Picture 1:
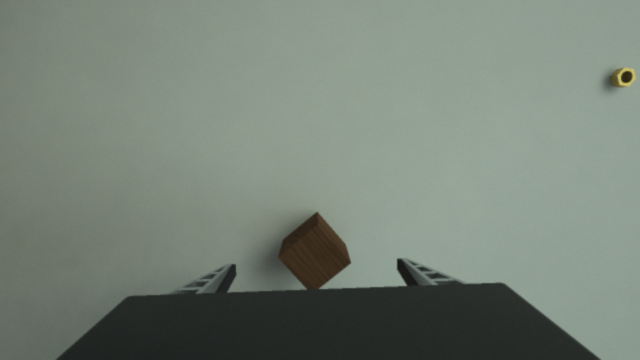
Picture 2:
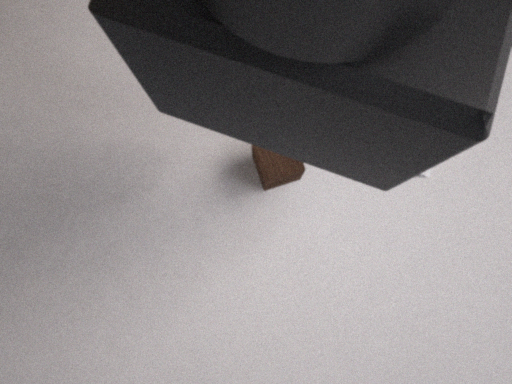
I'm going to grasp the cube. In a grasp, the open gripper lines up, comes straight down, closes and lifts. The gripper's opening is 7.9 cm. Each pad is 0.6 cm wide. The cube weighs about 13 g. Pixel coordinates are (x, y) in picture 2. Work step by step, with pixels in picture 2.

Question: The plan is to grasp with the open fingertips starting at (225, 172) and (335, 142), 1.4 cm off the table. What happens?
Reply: Way in: clear.
The fingers overlap it by 1.4 cm from their tips.
Width at the pads: 2.7 cm
Once gripped, the pads press on it head-on.
Weight: about 13 g
Center of mass: (277, 162), 0.3 cm horizontally from the middle of where it's gripped
The pads can hold that.
Answer: It's held firmly, and lifts cleanly.
